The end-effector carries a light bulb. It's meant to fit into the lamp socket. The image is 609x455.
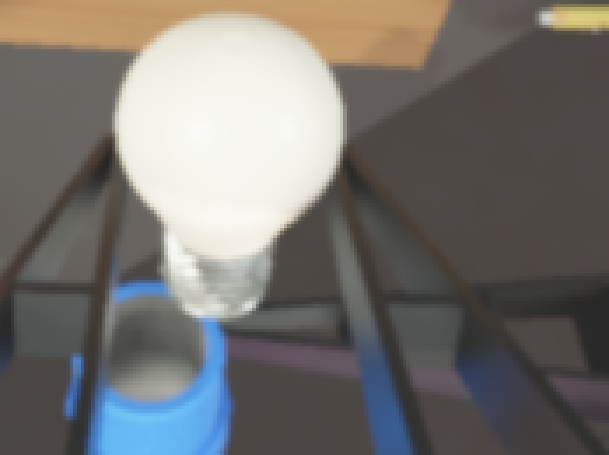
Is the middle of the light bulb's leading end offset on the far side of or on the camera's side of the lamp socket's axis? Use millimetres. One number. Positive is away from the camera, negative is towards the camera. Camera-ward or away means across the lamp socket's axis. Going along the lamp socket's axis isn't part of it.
+10
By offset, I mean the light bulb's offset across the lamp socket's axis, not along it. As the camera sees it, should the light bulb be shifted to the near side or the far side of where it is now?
the near side
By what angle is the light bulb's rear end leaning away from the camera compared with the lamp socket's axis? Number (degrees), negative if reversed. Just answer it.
0
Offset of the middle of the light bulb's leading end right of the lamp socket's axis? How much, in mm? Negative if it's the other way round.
+8
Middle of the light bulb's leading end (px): (215, 274)
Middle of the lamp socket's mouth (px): (149, 345)
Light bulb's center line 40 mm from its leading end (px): (235, 54)
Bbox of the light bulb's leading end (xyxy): [164, 232, 266, 319]
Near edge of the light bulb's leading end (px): (214, 320)
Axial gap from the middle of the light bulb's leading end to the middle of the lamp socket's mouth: 1 mm
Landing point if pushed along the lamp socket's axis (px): (214, 279)
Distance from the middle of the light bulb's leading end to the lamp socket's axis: 13 mm
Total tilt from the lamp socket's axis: 0 degrees
